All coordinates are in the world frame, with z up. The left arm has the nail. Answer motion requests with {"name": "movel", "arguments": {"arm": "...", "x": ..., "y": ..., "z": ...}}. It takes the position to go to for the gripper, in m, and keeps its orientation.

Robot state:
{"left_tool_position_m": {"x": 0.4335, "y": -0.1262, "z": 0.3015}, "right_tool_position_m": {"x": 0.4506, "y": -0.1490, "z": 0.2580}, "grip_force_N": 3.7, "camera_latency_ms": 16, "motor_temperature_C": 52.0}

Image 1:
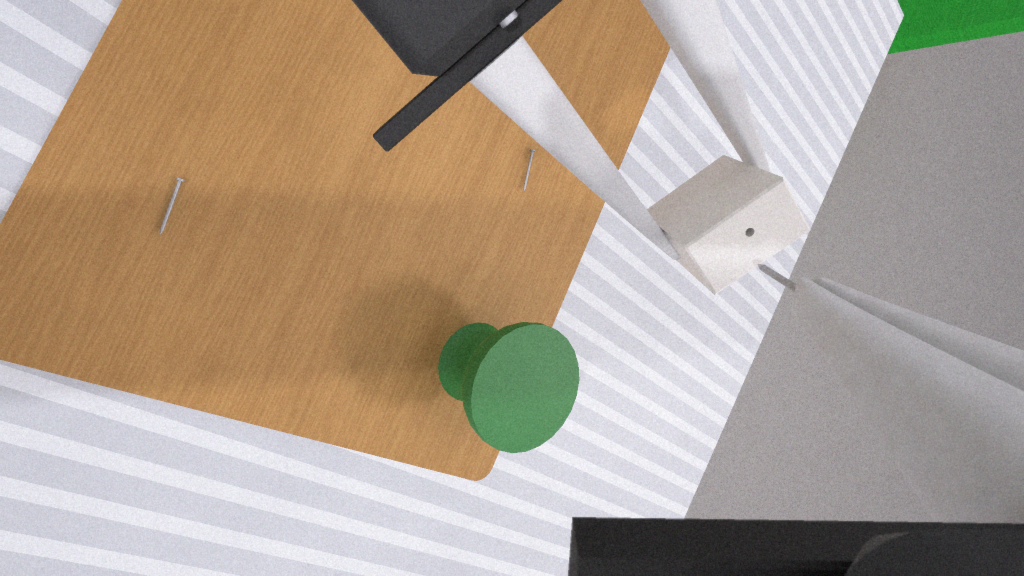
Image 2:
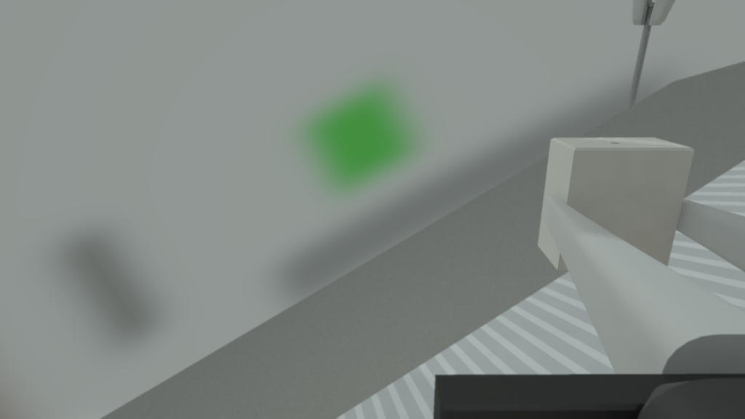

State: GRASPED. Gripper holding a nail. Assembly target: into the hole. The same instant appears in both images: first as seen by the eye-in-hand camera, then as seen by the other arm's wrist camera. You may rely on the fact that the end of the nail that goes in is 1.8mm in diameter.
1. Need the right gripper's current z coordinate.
0.2580 m

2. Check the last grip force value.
3.7 N
